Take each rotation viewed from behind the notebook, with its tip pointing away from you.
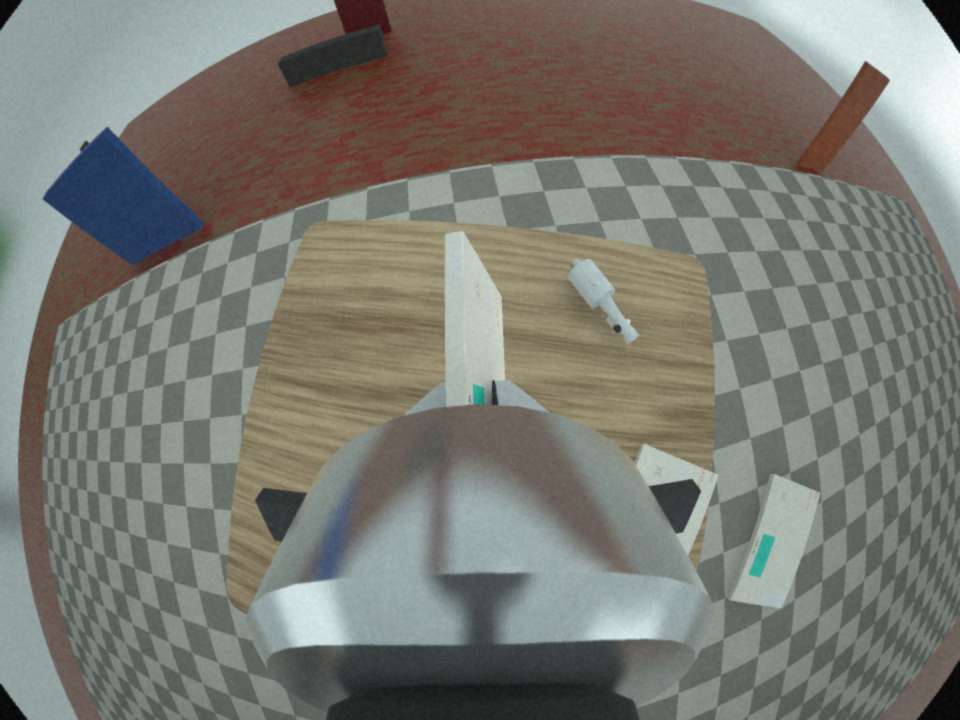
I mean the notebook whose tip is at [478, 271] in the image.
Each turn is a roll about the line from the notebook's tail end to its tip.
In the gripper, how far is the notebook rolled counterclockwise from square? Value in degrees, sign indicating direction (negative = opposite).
+14
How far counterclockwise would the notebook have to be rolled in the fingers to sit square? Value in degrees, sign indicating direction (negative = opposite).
-14
